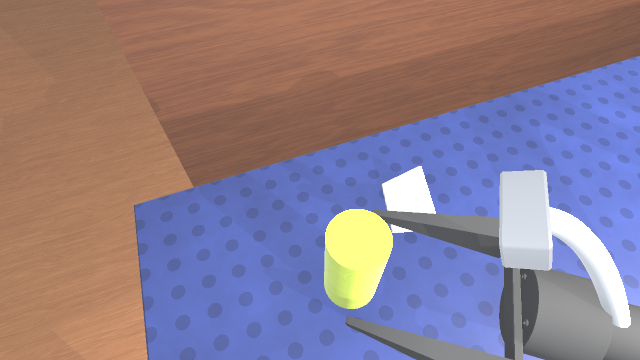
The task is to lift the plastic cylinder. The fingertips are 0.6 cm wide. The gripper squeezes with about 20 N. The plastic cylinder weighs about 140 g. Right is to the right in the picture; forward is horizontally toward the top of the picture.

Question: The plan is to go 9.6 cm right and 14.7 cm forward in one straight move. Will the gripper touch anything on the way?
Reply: Yes.
